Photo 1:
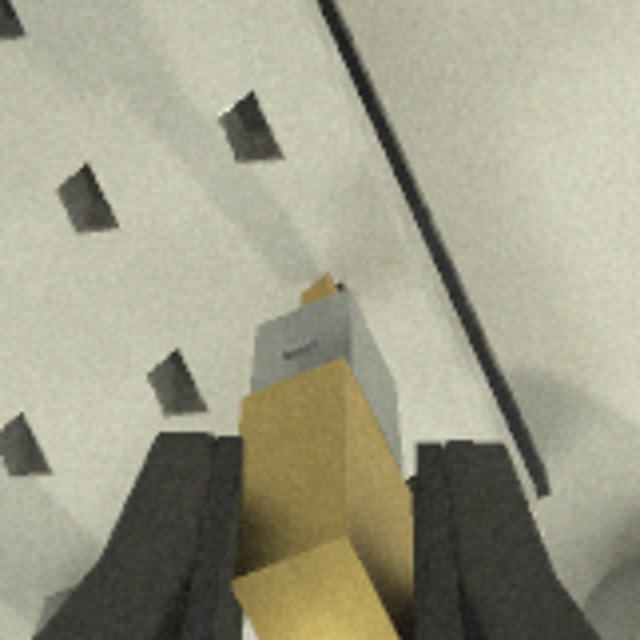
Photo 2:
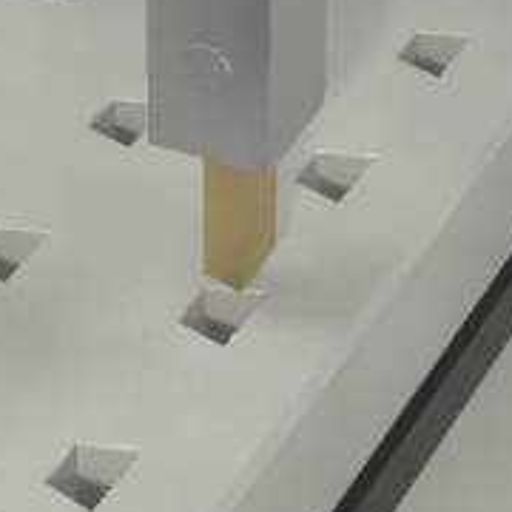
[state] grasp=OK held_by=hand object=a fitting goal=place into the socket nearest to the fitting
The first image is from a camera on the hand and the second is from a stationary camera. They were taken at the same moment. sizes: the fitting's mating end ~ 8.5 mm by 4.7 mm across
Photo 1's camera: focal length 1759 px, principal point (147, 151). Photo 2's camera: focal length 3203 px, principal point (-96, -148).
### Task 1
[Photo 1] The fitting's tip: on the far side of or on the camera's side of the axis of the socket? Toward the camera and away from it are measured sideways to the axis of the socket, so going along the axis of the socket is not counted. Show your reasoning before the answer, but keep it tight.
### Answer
Photo 1: leading end at (326, 304), socket at (336, 322)
Photo 2: leading end at (237, 265), socket at (218, 310)
Let g be the gap along the axis, d the offset away from photo 1's camera, and s the offset to the right in photo 1
s ≈ -1.4 mm
In photo 1 it looks -2.3 mm out along the axis: 0.34 g + 0.94 d + 0.01 s = -2.3
In photo 2 it looks 4.4 mm out along the axis: 0.82 g - 0.37 d - 0.44 s = 4.4
Solving: g = 3.0 mm, d = -3.5 mm
Final answer: Camera's side

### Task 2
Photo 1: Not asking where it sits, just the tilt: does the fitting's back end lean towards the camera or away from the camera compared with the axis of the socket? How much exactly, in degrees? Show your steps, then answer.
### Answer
If it were straight, the fitting would be seen about 19° from end-on
It's seen about 21° from end-on
Its back end leans 21 - 19 = 2° away from the camera, so its leading end points towards the camera
Final answer: Away, 2°

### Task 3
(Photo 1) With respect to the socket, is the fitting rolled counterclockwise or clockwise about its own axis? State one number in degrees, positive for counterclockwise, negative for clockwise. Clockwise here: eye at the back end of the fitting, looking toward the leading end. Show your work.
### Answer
Across its leading end, its midline runs from (309, 311) to (342, 297)
Matched to the socket, that would run from (309, 311) to (342, 298)
So it's rolled about 1° counterclockwise
Final answer: 1

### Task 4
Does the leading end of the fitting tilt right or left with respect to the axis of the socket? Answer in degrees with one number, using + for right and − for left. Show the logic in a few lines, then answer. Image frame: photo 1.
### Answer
Leading end at (326, 304)
50 mm back along its center line: (326, 480)
If it were straight, that would be at (318, 464)
The difference has a component of 8.9 px right
At about 9.67 px/mm, that's 8.9 / 9.67 = 0.9 mm
Its back end leans asin(0.9 / 50) = 1° that way, so its leading end points left
Final answer: -1
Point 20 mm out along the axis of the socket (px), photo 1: (334, 378)
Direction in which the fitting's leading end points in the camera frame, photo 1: [0.10, -0.28, 0.95]
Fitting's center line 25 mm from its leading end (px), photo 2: (237, 50)
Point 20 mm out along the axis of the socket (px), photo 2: (220, 136)
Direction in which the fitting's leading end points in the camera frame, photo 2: [0.05, 0.88, 0.48]
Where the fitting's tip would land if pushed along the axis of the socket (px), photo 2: (236, 291)
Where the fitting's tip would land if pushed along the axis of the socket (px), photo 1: (326, 297)

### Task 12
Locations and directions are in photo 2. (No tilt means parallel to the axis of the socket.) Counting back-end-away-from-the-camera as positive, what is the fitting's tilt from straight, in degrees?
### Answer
-2 degrees

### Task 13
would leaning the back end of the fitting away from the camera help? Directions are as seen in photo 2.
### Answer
yes
